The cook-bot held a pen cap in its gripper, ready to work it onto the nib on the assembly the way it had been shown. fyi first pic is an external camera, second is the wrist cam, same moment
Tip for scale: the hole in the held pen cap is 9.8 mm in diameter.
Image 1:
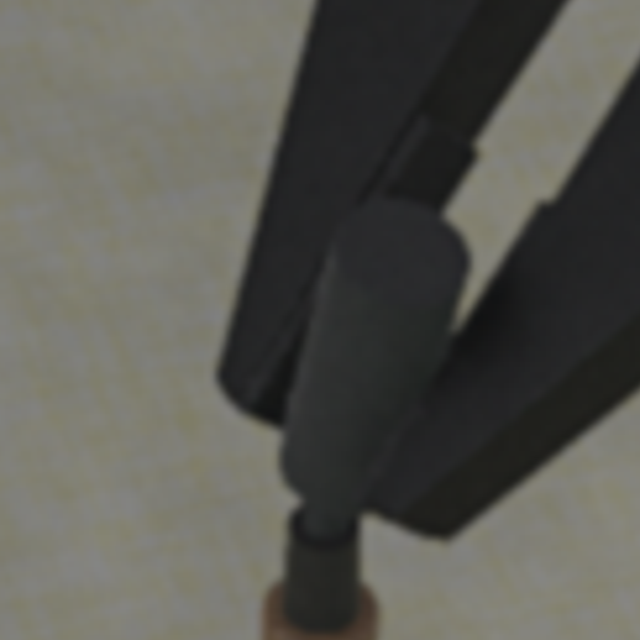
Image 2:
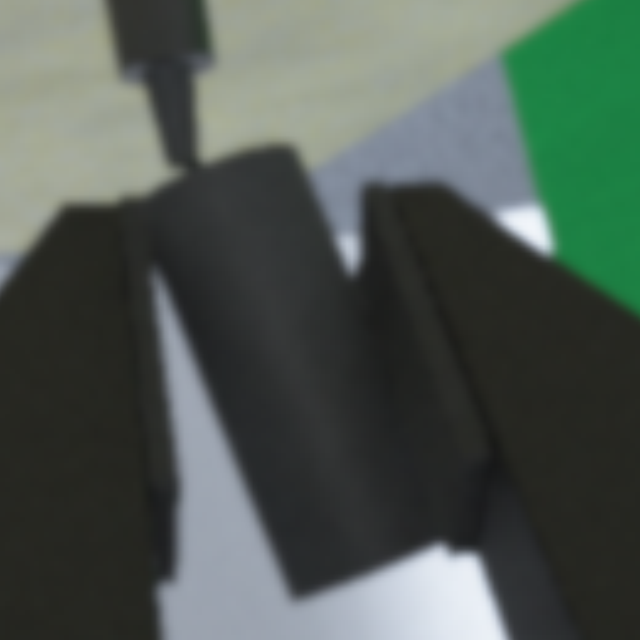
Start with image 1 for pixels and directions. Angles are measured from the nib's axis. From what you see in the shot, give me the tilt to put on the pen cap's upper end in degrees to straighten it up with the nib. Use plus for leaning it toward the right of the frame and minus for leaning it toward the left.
-8°
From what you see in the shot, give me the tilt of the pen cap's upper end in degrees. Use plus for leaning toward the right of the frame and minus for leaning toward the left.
8°
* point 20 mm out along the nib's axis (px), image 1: (332, 324)
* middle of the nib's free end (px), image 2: (184, 166)
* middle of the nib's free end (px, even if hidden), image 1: (326, 467)
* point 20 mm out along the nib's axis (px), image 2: (225, 405)
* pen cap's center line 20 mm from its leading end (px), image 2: (309, 403)
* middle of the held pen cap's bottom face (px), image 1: (342, 467)
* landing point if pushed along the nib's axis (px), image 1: (341, 477)
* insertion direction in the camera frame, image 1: [-0.08, 0.71, 0.70]
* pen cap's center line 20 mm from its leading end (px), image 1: (376, 346)
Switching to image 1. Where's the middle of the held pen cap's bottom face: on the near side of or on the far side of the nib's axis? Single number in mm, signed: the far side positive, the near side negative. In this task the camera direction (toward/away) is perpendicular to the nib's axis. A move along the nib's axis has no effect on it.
-1.4
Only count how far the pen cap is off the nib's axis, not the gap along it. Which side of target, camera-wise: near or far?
Near.
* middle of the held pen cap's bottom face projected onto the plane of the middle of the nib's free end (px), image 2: (211, 161)
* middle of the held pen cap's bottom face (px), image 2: (214, 178)
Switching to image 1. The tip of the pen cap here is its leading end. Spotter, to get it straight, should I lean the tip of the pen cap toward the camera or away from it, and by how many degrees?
Toward the camera, 8°
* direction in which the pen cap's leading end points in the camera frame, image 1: [-0.23, 0.59, 0.78]
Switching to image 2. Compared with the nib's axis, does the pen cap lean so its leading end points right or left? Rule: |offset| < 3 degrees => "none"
left
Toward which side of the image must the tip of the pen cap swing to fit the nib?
Right
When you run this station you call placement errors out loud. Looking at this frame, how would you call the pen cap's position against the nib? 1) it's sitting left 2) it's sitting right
2
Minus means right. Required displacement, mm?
2.2 mm
